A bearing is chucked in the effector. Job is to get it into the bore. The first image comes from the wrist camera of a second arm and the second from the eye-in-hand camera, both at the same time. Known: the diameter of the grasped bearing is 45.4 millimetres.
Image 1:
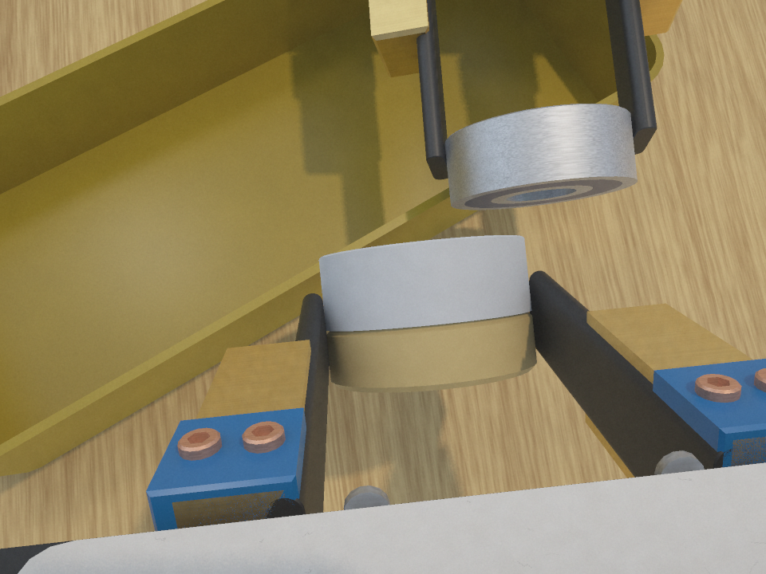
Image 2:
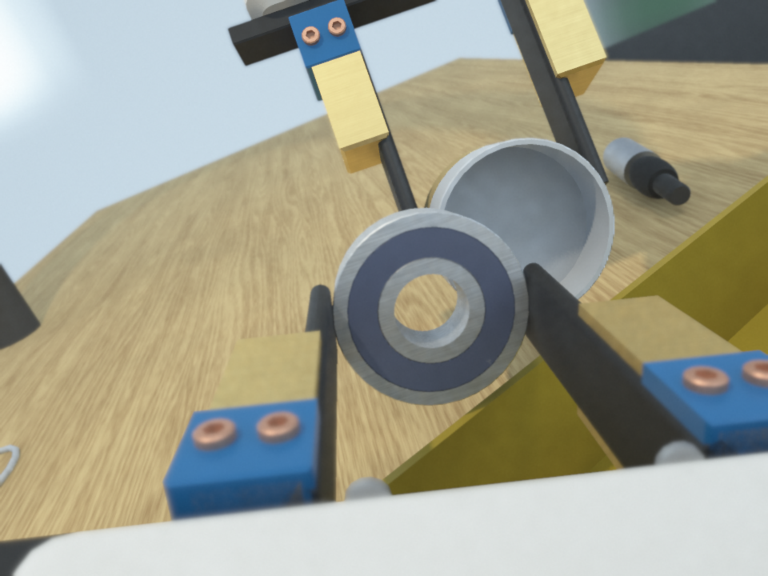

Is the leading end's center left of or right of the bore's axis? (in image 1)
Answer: right
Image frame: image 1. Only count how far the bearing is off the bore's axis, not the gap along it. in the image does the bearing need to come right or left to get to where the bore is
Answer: left
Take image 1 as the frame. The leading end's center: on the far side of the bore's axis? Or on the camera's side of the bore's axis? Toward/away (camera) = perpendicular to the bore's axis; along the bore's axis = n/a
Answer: far side
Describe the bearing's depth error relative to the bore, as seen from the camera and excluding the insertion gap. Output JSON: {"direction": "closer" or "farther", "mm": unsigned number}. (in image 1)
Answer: {"direction": "farther", "mm": 12}
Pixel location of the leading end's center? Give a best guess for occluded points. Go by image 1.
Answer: (541, 195)
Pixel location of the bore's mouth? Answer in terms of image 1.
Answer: (420, 248)
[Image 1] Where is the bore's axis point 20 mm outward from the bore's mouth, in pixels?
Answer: (412, 166)
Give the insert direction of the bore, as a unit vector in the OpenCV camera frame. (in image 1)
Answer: [0.10, 1.00, -0.01]
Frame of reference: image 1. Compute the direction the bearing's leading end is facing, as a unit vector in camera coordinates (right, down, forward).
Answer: [0.10, 1.00, -0.01]
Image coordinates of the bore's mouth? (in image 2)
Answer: (525, 231)
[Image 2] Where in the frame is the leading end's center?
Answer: (423, 297)
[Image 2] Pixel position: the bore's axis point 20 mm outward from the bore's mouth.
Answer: (549, 238)
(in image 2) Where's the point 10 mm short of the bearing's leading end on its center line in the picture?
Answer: (428, 306)
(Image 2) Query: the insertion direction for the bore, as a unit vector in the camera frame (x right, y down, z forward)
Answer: [-0.06, -0.18, 0.98]
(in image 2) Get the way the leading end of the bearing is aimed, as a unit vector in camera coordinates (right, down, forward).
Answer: [-0.06, -0.18, 0.98]
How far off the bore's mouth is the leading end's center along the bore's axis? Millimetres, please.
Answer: 11 mm
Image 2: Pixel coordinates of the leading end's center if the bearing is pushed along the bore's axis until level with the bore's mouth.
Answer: (418, 290)
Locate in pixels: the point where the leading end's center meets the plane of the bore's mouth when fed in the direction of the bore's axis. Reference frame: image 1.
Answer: (545, 237)
